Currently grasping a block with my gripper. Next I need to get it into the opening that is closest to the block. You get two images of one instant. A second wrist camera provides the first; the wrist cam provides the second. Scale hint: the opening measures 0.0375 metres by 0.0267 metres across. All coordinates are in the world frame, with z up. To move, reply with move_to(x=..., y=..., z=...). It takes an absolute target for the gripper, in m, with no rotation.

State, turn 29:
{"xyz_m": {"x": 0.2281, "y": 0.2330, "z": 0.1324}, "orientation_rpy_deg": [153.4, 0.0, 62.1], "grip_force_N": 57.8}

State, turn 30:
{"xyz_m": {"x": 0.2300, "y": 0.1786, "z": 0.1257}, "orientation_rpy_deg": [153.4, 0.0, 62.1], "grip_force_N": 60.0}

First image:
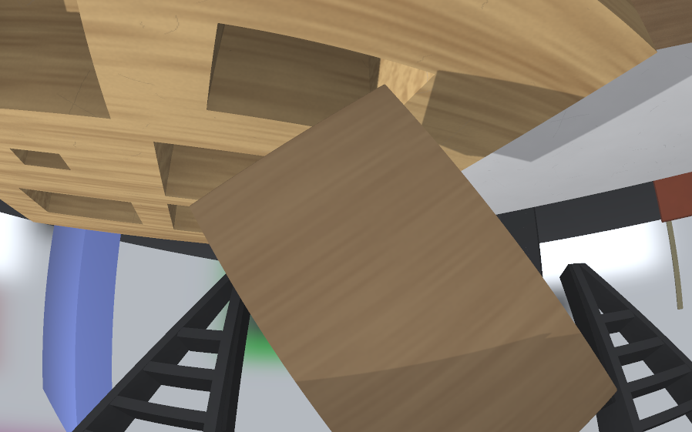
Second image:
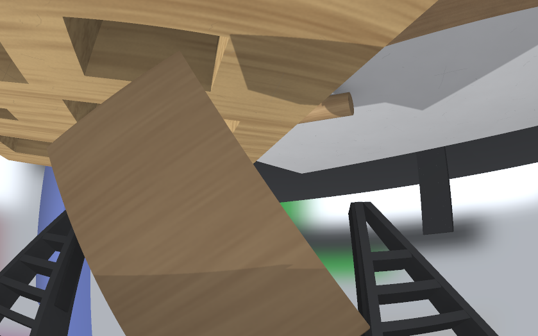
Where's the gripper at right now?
{"x": 0.2300, "y": 0.1786, "z": 0.1257}

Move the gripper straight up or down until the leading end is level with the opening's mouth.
move_to(x=0.2300, y=0.1786, z=0.1108)
